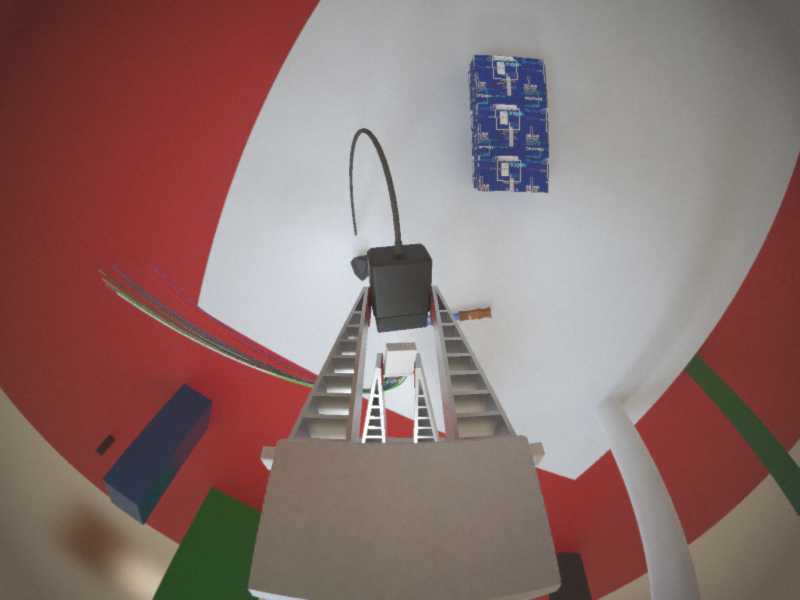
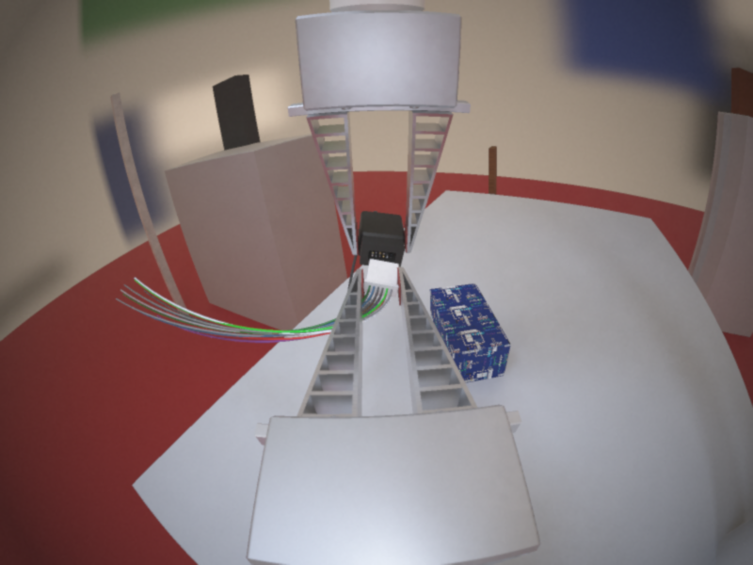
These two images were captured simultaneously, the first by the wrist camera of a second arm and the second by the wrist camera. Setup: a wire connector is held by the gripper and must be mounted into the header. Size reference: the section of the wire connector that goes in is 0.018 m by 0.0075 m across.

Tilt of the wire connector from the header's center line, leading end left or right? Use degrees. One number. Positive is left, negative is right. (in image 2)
-7

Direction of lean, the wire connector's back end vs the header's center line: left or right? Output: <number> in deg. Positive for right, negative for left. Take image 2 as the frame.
-7

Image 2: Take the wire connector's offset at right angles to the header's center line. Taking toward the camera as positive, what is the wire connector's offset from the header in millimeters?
4.4 mm

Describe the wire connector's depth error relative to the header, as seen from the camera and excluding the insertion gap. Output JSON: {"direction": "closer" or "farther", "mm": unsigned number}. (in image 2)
{"direction": "closer", "mm": 4.4}

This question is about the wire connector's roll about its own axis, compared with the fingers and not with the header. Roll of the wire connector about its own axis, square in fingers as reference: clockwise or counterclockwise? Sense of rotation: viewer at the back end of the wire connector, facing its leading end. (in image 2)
clockwise

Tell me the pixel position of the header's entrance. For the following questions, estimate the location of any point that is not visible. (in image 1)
[400, 320]

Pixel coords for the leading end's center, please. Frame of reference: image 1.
[401, 346]

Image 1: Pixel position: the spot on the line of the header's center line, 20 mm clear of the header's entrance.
[400, 346]

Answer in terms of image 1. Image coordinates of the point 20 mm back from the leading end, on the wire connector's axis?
[398, 369]

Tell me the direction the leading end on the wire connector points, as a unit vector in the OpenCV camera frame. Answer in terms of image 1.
[0.11, -0.83, -0.55]

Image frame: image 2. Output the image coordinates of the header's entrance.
[381, 256]

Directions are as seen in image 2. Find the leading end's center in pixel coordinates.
[383, 265]

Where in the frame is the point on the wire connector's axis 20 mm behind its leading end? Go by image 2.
[380, 287]

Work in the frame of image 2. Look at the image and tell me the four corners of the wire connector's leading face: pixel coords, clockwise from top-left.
[370, 258], [398, 263], [396, 273], [368, 268]

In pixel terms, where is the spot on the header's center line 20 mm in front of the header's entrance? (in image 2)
[383, 275]

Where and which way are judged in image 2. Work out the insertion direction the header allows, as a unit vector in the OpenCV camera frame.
[-0.03, -0.66, 0.75]

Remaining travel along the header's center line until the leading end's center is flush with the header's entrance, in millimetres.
16.0 mm

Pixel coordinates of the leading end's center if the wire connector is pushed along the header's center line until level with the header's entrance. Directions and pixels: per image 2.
[382, 250]

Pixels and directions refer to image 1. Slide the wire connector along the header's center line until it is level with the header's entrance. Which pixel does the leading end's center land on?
[401, 325]
